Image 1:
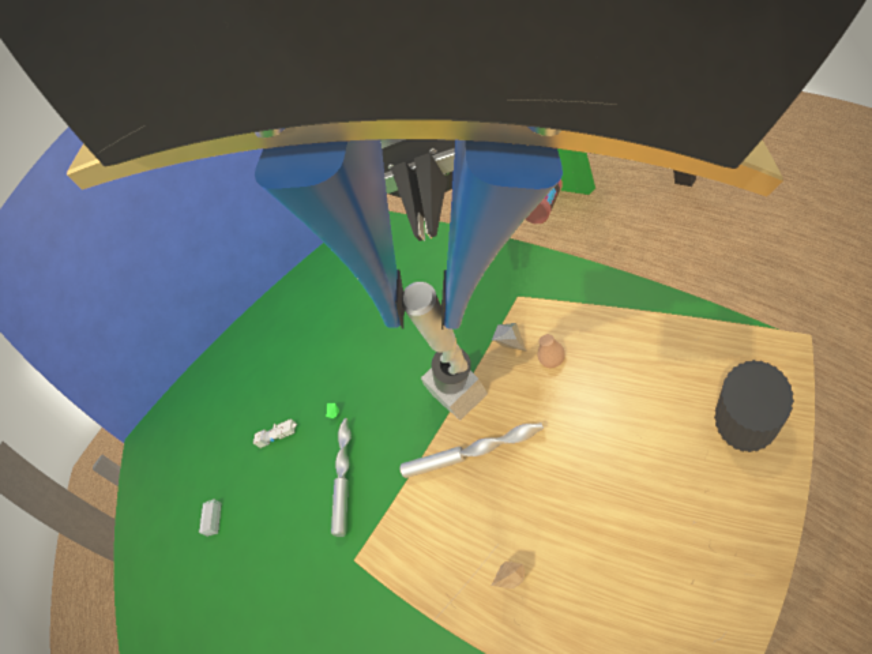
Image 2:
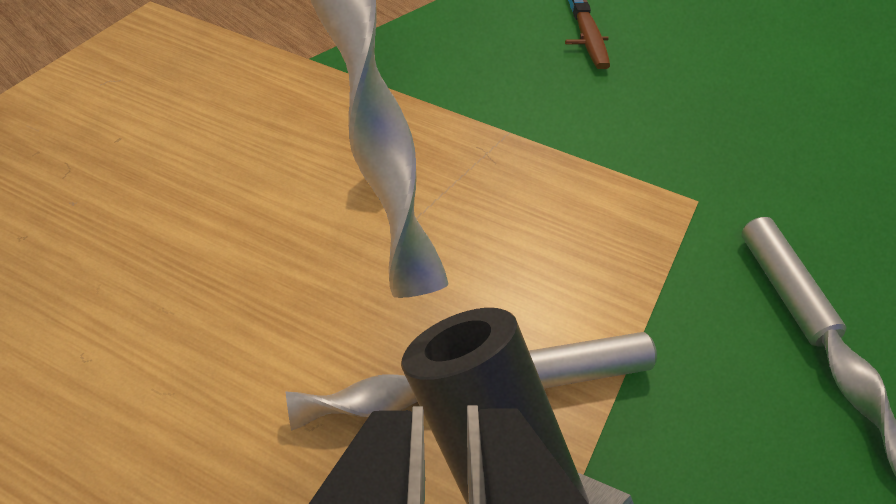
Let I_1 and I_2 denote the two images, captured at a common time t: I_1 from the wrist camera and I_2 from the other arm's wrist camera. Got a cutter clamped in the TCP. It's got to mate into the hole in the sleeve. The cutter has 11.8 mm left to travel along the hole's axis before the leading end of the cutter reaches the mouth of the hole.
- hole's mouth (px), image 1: (451, 364)
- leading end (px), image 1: (458, 368)
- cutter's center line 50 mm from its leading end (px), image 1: (446, 347)
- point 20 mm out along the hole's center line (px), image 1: (451, 357)
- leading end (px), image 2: (420, 289)
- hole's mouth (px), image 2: (457, 340)
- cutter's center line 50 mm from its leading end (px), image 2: (359, 59)
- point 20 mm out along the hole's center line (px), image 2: (422, 259)
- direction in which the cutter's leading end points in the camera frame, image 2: [0.22, 0.91, 0.36]
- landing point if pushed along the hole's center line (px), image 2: (440, 335)
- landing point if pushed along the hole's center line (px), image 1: (457, 371)

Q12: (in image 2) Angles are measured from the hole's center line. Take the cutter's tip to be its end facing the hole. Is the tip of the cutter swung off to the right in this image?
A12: No.

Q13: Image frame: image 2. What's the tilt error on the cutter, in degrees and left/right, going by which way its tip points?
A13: 9° left

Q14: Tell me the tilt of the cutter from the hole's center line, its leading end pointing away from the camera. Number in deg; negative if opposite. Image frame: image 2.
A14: 3

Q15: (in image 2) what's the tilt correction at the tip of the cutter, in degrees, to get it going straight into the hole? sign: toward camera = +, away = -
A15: +3°

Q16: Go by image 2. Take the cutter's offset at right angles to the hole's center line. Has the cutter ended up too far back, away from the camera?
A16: Yes
